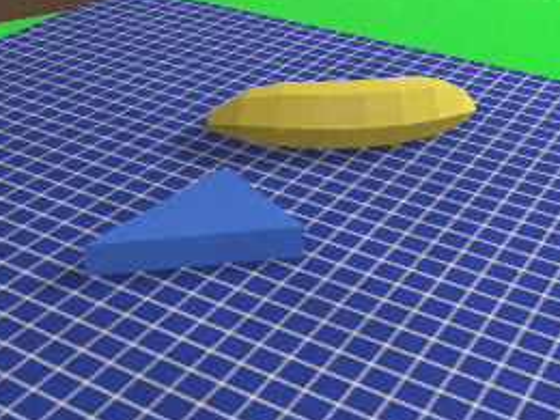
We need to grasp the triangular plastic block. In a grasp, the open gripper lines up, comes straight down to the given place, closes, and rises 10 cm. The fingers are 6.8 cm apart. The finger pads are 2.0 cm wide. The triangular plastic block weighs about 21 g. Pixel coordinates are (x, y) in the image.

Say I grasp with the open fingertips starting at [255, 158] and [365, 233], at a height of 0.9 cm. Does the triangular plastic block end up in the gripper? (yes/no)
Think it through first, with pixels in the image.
Way in: clear.
Between the pads: nothing. They close 0.8 cm to the side of it.
Answer: no
